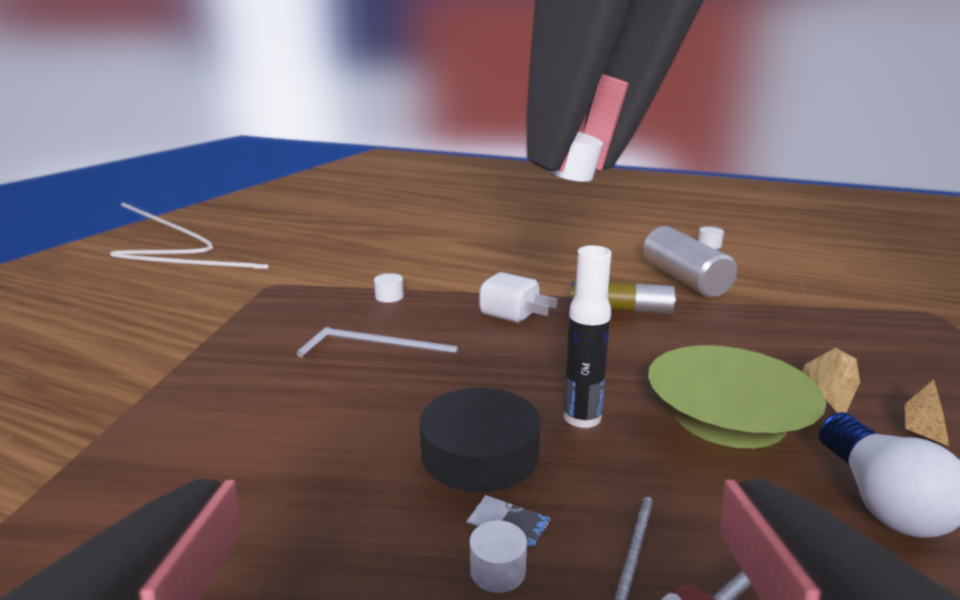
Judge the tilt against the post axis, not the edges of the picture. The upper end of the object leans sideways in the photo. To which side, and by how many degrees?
Right, 13°
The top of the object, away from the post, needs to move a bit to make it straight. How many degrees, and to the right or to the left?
13° to the left
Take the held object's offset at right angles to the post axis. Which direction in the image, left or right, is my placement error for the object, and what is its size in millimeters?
Left, 13 mm
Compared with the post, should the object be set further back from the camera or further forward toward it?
Further back
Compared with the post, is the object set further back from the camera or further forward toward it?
Further forward
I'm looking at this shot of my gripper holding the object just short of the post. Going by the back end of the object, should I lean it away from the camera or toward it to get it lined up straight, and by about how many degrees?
Away from the camera, 2°
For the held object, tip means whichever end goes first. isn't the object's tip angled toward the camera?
no
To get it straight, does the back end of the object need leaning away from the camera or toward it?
Away from the camera
